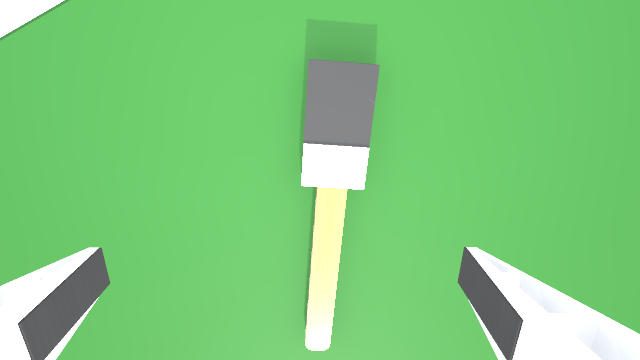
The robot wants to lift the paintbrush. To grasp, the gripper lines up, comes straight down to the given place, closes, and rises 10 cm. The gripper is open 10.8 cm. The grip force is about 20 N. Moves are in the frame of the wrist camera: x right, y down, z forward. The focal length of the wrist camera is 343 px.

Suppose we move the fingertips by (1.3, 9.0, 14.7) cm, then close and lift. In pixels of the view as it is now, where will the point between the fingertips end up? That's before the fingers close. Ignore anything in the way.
(323, 338)

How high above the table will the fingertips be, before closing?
0.7 cm

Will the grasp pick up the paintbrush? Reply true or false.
true

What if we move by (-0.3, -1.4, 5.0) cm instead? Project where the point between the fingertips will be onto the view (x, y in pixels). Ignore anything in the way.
(291, 205)

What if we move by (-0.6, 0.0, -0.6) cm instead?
(262, 270)

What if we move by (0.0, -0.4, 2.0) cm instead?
(291, 239)

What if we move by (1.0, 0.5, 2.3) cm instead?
(318, 262)
